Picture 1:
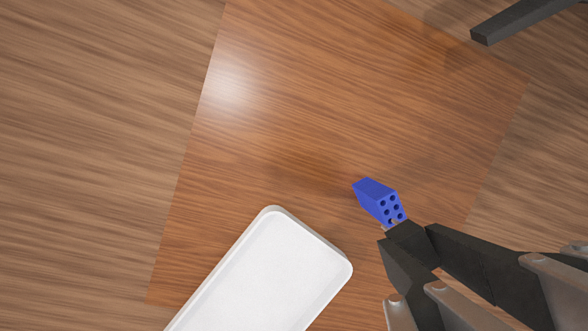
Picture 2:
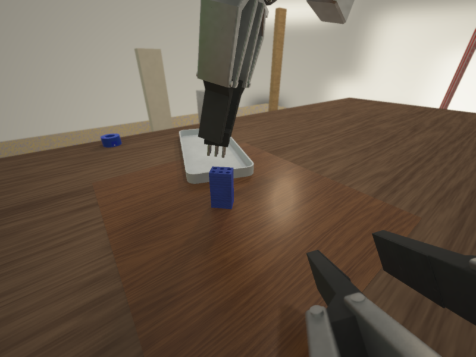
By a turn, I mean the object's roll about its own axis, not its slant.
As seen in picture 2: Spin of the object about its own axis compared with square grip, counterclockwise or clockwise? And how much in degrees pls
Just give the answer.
counterclockwise, 13.2°
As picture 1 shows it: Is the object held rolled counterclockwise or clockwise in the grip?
counterclockwise
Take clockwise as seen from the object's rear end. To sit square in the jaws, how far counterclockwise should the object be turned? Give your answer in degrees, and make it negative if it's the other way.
-13.2
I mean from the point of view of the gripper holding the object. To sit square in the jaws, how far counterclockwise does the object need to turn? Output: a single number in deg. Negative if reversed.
-13.2
